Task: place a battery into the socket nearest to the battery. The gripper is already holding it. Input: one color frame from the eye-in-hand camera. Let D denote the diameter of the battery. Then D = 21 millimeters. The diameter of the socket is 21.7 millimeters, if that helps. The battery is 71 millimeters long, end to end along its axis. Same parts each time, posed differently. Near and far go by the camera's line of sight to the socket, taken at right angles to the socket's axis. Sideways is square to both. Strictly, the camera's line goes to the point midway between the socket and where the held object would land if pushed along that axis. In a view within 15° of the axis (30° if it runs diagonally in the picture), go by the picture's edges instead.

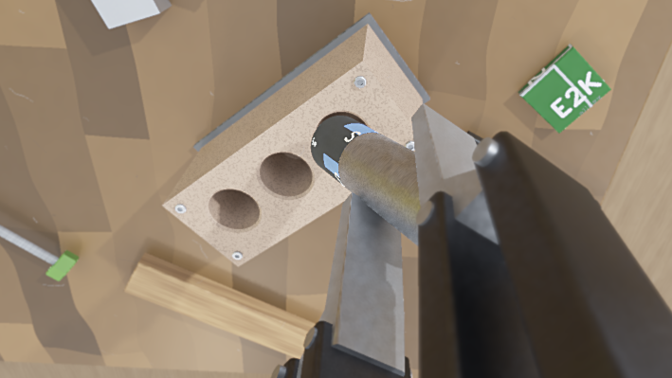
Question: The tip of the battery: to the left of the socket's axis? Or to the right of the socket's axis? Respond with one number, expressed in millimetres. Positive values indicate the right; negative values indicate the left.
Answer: -1
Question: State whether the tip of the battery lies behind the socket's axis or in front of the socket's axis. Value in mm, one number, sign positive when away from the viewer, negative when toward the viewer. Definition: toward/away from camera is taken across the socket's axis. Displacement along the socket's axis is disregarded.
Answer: -6
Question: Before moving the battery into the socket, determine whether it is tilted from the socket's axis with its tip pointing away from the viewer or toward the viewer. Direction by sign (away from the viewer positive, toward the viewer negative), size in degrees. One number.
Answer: +16
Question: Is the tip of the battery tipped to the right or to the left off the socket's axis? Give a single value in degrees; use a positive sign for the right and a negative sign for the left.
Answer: -27

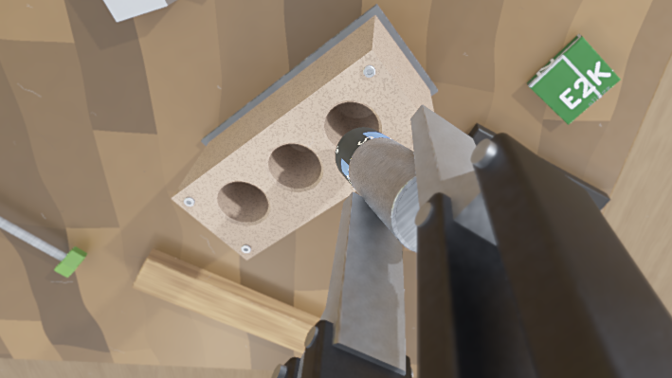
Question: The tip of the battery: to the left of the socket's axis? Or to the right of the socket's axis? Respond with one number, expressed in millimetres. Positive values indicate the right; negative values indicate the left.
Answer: +5
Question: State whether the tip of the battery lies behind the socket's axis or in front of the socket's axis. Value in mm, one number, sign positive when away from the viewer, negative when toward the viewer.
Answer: +3
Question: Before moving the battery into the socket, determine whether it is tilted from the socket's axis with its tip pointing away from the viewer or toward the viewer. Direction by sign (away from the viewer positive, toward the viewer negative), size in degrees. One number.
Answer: +20
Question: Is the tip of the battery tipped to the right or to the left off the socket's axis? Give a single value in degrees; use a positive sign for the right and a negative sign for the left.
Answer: -14

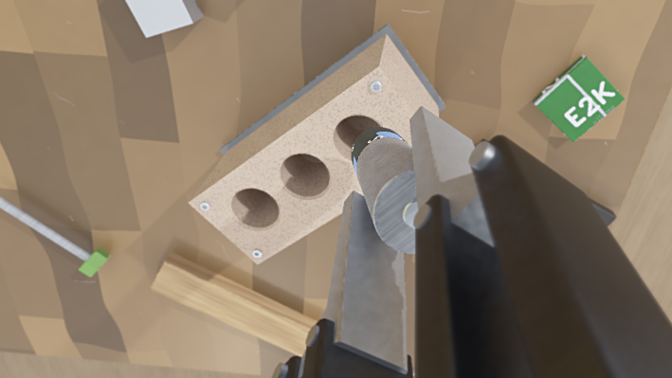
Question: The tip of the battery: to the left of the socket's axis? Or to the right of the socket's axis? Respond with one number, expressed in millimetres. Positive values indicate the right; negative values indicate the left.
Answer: +9
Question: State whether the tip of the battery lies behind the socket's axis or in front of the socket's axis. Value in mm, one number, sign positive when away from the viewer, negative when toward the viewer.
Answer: -5
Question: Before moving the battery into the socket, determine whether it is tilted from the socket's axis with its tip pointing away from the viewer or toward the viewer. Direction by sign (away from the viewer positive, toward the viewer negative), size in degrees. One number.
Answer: +18
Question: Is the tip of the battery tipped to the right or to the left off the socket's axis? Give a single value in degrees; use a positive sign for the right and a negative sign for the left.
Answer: -8

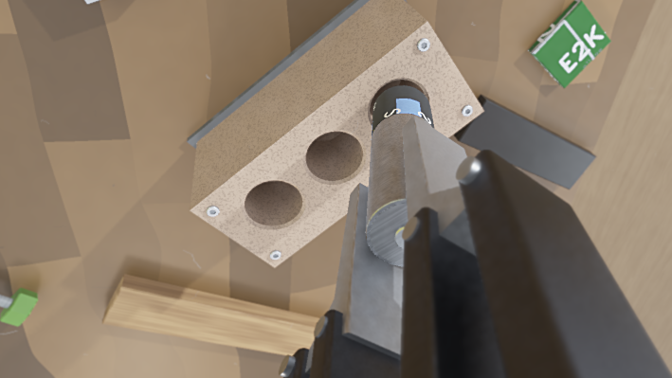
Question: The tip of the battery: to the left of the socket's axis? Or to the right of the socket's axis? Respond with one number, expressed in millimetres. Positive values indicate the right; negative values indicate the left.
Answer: 0
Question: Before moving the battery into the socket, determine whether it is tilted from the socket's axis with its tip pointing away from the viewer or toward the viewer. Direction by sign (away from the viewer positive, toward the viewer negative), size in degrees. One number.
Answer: +10
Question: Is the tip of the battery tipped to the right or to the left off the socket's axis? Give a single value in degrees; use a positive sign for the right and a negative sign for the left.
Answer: +12

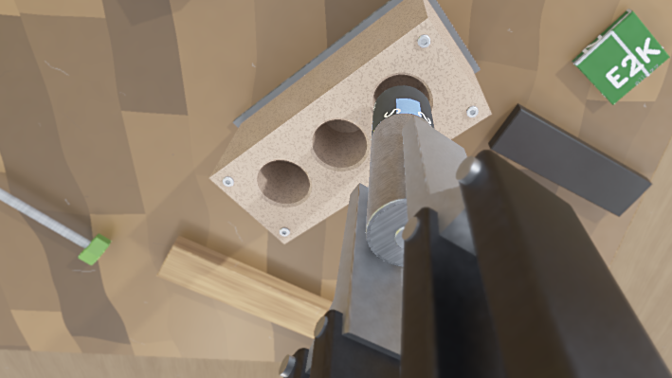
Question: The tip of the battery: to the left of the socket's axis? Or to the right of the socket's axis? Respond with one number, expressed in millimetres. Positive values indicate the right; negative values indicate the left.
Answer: 0
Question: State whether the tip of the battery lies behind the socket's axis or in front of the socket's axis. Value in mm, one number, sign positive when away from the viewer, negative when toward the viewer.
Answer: 0
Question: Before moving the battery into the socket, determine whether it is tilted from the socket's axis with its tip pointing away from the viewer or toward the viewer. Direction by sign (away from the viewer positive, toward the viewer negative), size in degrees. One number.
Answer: 0
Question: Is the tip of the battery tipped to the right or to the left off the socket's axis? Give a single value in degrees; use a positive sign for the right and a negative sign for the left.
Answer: 0

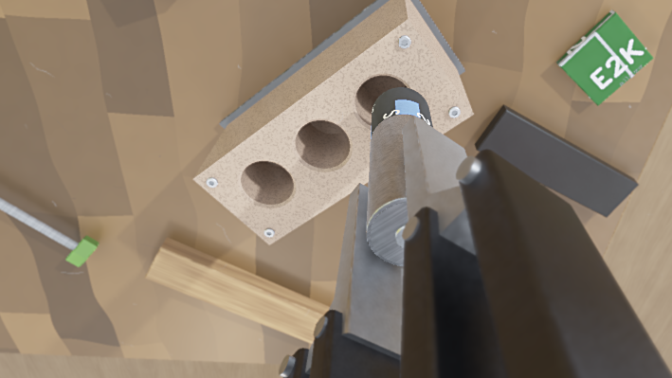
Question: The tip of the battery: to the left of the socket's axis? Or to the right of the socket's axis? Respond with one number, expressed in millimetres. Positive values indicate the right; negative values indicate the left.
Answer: +6
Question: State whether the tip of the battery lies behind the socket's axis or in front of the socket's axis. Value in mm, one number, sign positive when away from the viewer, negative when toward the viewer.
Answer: 0
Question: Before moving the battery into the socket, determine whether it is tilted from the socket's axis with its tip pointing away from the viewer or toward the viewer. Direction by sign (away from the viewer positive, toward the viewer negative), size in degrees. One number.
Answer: 0
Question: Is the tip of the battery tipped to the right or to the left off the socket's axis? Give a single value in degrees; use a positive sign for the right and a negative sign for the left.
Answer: 0

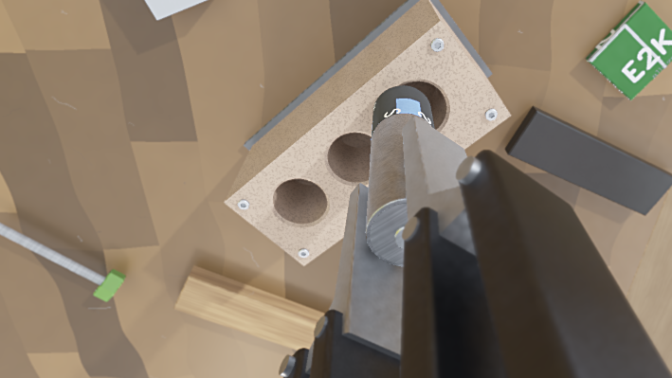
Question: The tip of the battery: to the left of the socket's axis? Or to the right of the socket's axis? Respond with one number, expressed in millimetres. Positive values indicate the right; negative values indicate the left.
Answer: -6
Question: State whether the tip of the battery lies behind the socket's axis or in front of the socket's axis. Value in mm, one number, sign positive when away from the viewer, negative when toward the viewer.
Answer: -1
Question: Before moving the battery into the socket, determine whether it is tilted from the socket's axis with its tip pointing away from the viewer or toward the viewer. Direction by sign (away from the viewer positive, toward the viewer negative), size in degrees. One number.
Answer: -2
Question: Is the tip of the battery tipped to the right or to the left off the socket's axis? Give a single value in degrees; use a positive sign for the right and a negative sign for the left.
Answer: +2

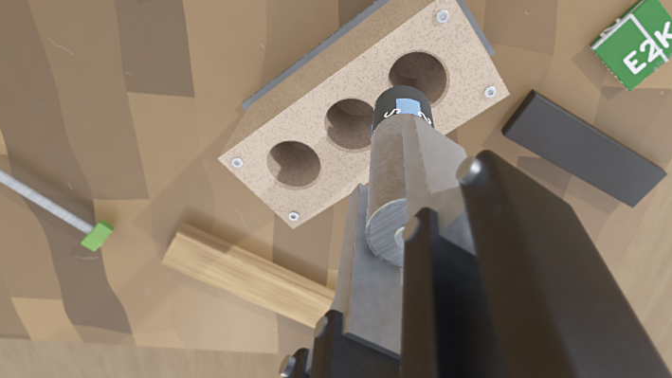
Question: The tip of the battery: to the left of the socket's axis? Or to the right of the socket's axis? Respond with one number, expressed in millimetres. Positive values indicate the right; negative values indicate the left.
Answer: -6
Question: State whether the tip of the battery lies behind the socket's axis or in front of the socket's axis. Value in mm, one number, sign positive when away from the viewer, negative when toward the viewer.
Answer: +8
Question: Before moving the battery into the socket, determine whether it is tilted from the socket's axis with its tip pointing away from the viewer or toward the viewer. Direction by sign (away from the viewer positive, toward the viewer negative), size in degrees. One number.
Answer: 0
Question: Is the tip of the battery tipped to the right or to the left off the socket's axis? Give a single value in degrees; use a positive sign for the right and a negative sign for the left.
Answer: 0
